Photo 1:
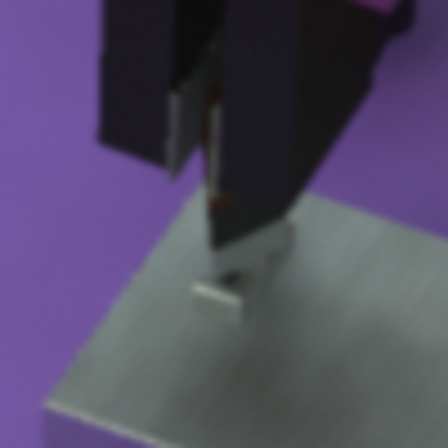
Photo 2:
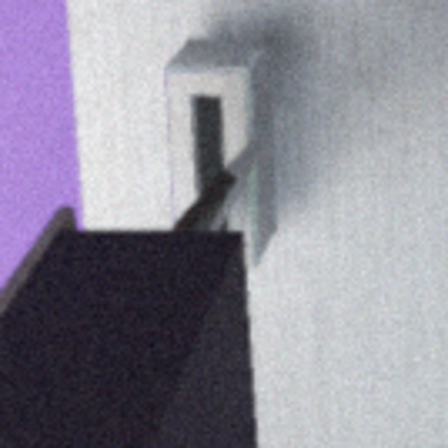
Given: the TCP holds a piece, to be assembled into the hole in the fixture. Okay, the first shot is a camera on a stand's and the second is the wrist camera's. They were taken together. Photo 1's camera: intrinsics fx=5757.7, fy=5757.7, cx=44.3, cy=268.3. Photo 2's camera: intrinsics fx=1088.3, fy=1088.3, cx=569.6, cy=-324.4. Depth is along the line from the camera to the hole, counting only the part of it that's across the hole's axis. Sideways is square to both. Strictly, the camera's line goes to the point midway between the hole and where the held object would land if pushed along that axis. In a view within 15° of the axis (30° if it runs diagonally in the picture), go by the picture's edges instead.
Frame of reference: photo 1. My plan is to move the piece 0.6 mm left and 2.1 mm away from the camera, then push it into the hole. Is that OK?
No. Swing the piece's tail end 4° right and 7° towards the camera, pivoting on its leading end. Twist it 29° counterclockwise, as seen from its tail end. Then make that move, and guide it straight in.

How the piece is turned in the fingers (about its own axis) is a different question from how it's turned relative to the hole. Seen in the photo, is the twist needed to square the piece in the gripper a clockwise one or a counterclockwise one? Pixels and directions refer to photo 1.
It's a counterclockwise twist.

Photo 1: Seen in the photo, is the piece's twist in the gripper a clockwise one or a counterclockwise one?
It's a clockwise twist.
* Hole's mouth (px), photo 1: (245, 252)
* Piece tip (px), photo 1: (250, 259)
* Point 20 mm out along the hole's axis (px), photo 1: (246, 129)
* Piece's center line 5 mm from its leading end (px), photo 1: (247, 226)
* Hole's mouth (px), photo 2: (210, 170)
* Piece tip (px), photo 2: (226, 201)
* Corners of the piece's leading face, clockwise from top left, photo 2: (252, 138), (265, 147), (201, 263), (188, 254)
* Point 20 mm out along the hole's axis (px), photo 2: (60, 402)
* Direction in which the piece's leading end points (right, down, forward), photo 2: [0.18, -0.09, 0.98]
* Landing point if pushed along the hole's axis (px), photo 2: (231, 192)
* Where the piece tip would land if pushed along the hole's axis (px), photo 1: (250, 265)

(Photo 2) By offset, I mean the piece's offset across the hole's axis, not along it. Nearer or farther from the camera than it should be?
farther

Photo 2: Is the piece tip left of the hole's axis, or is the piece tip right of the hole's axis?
Right

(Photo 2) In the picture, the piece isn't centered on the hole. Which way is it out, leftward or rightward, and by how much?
Rightward, 2.1 mm
